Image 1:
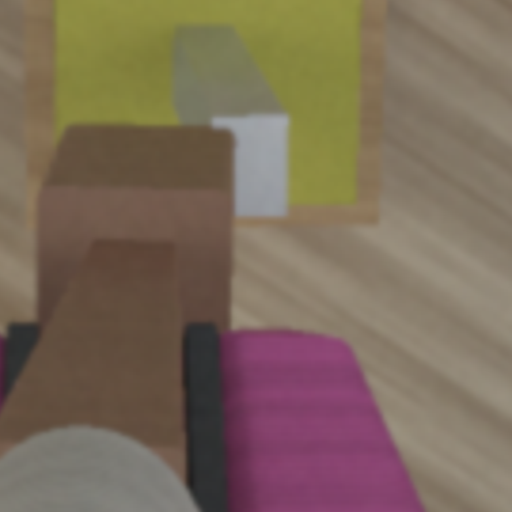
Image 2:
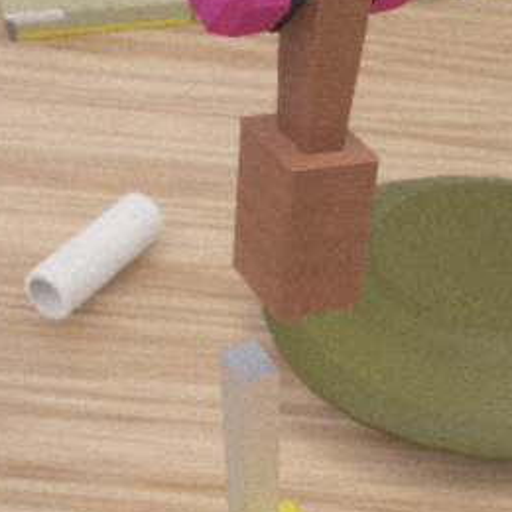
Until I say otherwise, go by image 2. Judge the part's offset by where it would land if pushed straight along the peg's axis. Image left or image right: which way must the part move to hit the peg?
Image left

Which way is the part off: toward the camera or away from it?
Away from the camera, 4.7 mm.

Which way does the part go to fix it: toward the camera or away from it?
Toward the camera, 4.7 mm.

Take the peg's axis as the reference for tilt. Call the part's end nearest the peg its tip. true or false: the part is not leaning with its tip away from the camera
true

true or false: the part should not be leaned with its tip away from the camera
false

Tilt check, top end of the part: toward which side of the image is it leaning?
Right

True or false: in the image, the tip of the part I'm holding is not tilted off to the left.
False

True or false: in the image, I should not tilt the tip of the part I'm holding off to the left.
True
